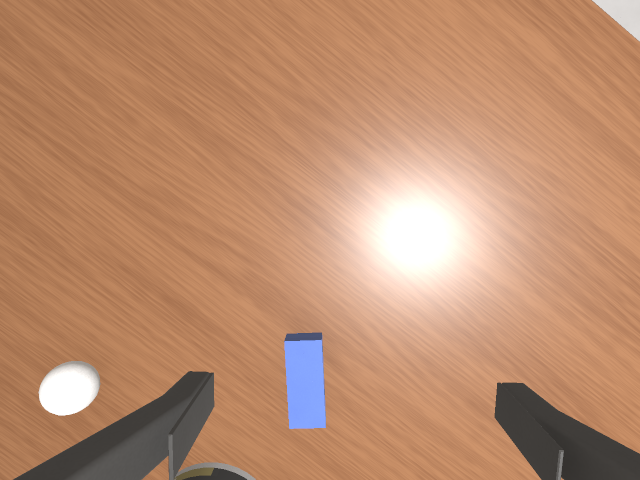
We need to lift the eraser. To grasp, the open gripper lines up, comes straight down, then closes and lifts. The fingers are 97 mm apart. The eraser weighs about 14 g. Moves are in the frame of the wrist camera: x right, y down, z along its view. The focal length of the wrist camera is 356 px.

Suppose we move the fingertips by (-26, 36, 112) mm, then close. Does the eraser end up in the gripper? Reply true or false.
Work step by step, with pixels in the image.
Open fingertips: (225, 373) and (372, 378)
Their height above the table: 3 mm
Way in: clear.
The fingers overlap it by 10 mm from their tips.
Width at the pads: 23 mm
Once gripped, the pads press on it head-on.
Weight: about 14 g
Center of mass: (305, 380), 1 mm horizontally from the middle of where it's gripped
The pads can hold that.
Answer: true

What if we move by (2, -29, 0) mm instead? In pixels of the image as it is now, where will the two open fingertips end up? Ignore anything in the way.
(221, 307) and (502, 316)

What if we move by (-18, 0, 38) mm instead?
(200, 354) and (414, 361)

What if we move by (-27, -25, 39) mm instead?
(180, 298) and (393, 304)

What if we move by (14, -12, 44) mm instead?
(271, 324) and (479, 330)

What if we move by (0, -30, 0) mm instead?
(214, 302) and (495, 311)

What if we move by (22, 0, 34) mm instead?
(287, 357) and (508, 365)

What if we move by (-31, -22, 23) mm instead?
(157, 311) and (392, 318)

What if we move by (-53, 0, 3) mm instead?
(67, 386) and (338, 396)
